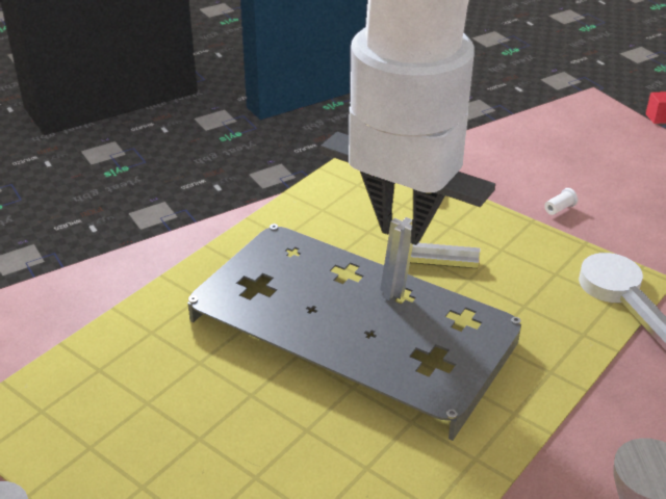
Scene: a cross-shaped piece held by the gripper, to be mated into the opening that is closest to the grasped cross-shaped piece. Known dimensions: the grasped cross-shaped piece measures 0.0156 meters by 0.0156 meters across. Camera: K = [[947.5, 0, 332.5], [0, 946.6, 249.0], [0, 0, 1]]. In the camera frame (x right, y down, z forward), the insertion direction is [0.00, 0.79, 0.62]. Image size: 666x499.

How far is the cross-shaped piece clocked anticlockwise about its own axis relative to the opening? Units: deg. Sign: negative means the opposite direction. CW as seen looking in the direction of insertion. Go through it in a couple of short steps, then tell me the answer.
Across its lower end, its midline runs from (382, 289) to (401, 298)
Matched to the opening, that would run from (382, 289) to (401, 298)
So it's rolled about 0°
=> 0
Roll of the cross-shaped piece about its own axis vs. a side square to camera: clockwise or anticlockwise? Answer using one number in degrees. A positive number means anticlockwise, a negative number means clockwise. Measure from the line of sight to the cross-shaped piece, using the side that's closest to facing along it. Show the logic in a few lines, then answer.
Across its lower end, its midline runs from (382, 289) to (401, 298)
Square to the camera, that would run from (381, 291) to (402, 295)
So it's rolled about 23° clockwise
=> -23
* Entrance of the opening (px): (403, 295)
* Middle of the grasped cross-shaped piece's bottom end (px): (391, 293)
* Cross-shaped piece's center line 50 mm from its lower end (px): (401, 234)
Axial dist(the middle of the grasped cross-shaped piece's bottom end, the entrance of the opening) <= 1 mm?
Yes
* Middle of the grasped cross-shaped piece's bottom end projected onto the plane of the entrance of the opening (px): (391, 294)
